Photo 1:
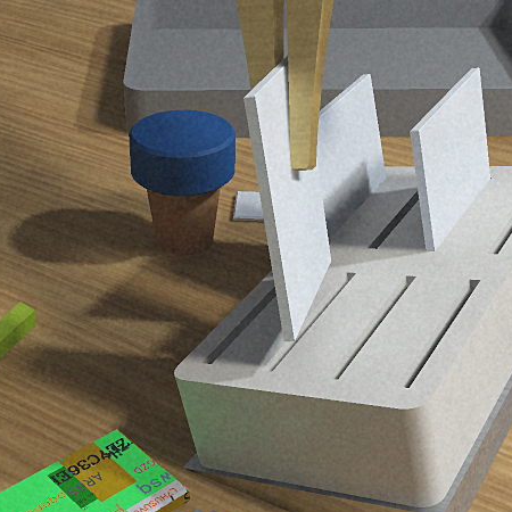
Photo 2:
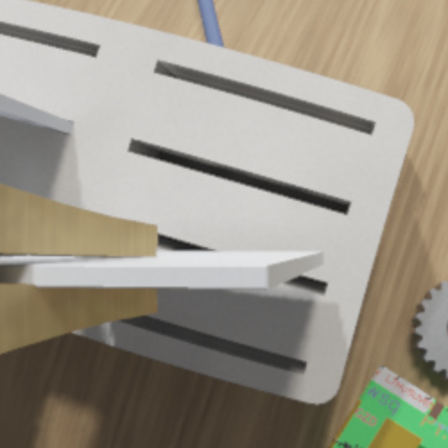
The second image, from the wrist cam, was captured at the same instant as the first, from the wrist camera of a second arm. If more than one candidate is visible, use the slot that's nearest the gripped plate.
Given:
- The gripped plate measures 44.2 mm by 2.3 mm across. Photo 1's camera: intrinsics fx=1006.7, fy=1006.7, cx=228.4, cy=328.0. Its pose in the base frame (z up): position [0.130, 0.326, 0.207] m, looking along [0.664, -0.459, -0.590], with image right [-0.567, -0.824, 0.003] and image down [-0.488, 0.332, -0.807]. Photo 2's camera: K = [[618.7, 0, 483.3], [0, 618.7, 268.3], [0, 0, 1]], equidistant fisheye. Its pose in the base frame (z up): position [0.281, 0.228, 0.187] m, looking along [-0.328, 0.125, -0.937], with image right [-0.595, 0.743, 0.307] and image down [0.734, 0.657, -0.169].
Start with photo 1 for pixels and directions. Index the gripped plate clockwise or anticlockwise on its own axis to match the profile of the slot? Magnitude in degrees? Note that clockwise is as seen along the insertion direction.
16° clockwise

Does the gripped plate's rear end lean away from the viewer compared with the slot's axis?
Yes

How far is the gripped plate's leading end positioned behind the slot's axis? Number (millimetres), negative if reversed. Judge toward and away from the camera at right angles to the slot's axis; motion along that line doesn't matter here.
1.0
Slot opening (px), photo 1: (312, 318)
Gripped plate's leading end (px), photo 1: (309, 298)
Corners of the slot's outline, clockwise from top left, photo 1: (346, 272), (356, 272), (272, 371), (261, 370)
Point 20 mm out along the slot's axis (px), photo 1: (296, 240)
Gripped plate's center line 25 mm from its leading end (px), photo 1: (293, 195)
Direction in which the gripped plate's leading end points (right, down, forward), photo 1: [0.17, 0.90, 0.41]
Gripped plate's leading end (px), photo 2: (202, 257)
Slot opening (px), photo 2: (213, 256)
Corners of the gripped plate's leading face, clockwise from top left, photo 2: (94, 251), (323, 251), (323, 264), (94, 264)
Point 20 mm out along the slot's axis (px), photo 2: (189, 264)
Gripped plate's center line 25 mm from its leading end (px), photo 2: (152, 263)
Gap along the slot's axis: 4.6 mm
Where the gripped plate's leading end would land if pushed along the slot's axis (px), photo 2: (207, 256)
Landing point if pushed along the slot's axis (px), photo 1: (313, 316)
